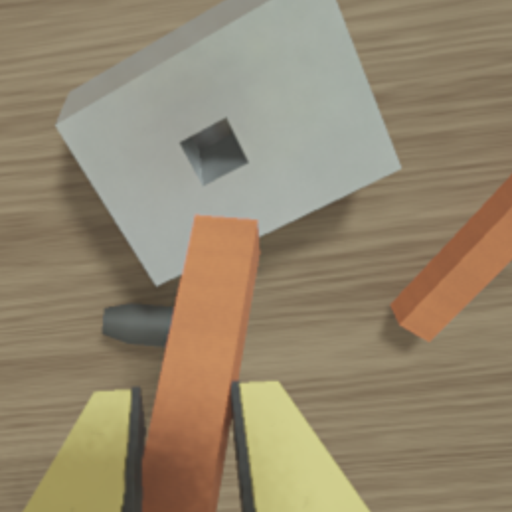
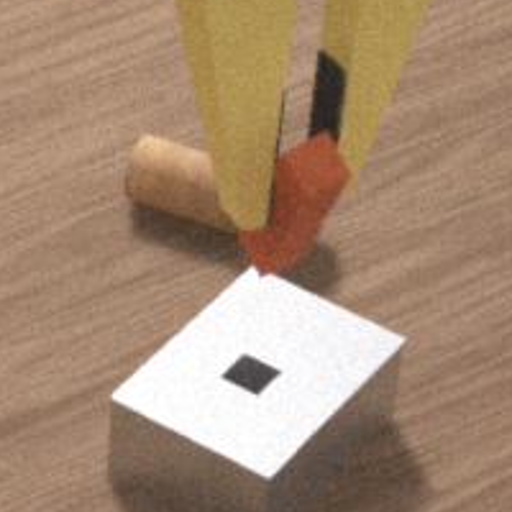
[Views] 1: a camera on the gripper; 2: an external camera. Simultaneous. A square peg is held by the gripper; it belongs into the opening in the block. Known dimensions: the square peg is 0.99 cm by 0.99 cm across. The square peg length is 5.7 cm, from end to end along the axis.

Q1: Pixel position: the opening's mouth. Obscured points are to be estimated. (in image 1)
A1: (214,152)

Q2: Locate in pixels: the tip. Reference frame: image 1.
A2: (228,234)

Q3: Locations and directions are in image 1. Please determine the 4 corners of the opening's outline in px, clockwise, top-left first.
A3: (178,142), (226,116), (249,162), (202,186)

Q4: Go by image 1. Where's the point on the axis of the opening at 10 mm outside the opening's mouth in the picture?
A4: (216,170)

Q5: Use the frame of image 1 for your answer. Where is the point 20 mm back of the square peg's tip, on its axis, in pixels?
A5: (206,346)

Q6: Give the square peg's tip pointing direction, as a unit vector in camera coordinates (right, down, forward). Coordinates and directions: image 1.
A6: [0.20, -0.90, 0.39]

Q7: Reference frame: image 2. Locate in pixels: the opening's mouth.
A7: (250,374)

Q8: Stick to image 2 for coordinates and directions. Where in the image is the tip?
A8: (269,248)

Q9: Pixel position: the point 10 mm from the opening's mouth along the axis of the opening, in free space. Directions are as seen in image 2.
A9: (254,340)

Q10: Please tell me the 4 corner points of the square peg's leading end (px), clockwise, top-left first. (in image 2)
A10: (238,238), (278,218), (300,259), (260,279)

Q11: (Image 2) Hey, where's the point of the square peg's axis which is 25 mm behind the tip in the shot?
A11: (289,213)

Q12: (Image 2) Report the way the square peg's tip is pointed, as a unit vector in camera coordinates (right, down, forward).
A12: [-0.07, 0.13, 0.99]

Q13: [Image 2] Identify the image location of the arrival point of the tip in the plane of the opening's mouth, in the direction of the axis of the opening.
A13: (255,376)

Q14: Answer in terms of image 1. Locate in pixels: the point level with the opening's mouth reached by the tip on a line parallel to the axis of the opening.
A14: (216,157)

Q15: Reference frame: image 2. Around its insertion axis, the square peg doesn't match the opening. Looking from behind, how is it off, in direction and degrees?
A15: Clockwise by 23.9°

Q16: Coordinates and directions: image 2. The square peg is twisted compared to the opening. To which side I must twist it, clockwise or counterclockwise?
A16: Counterclockwise

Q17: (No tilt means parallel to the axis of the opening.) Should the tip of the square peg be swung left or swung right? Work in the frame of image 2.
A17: It should be swung right.

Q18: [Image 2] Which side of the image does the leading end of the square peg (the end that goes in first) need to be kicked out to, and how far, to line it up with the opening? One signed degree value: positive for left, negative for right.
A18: -7.3°

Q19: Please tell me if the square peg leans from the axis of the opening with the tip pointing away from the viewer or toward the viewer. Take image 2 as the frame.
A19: away

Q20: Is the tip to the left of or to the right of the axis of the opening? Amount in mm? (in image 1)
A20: 0 mm

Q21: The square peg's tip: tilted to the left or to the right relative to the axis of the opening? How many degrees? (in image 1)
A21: right, 16.0 degrees
